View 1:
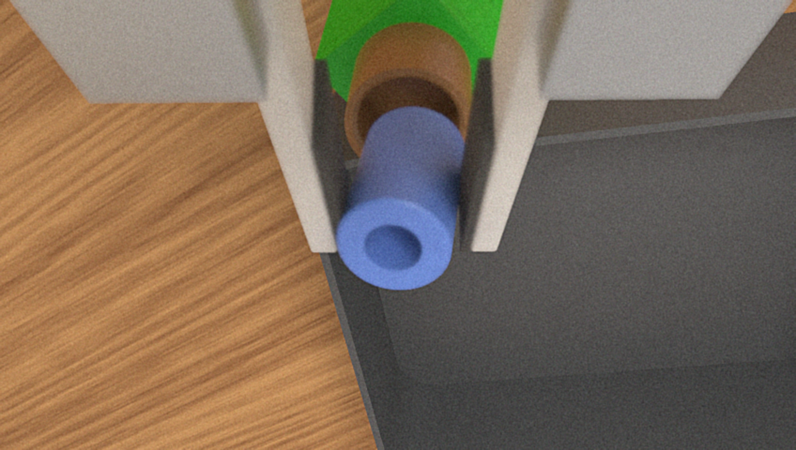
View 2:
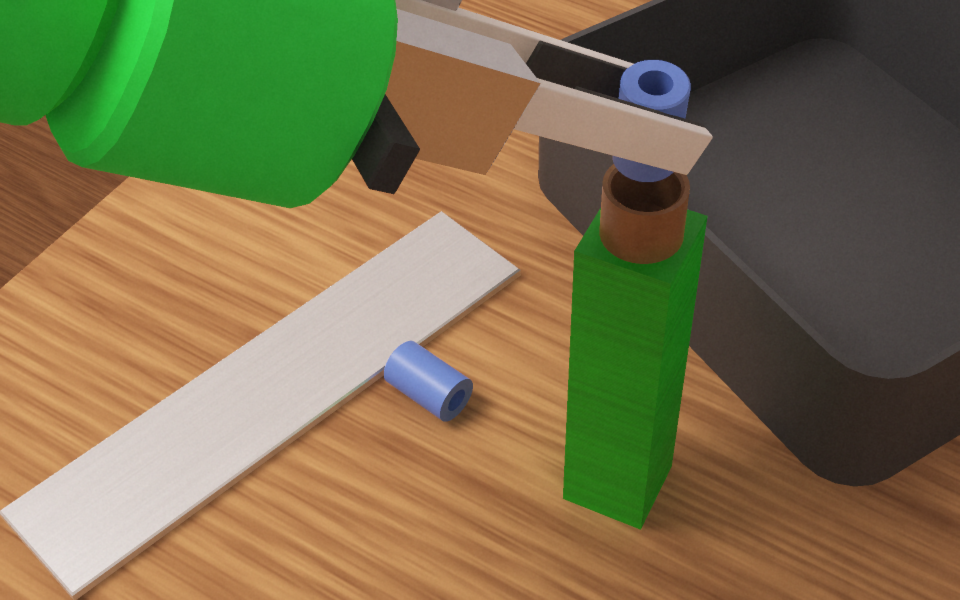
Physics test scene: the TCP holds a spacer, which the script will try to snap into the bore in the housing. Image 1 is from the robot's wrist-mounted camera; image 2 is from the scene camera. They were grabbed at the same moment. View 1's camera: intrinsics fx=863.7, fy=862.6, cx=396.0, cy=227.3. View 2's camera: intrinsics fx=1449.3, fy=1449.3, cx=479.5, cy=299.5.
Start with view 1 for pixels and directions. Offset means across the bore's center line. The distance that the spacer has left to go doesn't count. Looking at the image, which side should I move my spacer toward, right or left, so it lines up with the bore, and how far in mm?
Left, 1 mm

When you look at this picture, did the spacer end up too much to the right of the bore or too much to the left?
right

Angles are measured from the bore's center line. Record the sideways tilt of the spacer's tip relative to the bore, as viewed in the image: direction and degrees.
Right, 5°

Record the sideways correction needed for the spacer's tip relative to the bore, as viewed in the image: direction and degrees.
Left, 5°

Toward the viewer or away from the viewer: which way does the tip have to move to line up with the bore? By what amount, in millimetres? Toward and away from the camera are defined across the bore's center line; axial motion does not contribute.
0 mm

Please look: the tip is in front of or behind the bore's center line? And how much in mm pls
0 mm

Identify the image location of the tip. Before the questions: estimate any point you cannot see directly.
(415, 151)

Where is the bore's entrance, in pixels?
(408, 125)

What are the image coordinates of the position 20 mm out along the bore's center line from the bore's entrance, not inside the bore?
(401, 199)

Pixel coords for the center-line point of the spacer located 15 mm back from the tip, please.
(402, 208)

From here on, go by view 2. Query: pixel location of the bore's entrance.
(646, 184)

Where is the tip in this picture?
(645, 157)

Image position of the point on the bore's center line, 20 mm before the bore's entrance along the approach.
(652, 120)

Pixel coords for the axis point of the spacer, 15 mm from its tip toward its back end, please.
(651, 111)

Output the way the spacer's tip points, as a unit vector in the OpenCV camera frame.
[0.00, 0.60, 0.80]

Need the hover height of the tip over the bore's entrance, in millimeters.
7

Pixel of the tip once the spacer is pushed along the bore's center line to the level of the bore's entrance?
(643, 180)

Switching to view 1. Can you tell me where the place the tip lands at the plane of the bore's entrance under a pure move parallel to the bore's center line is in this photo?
(417, 125)
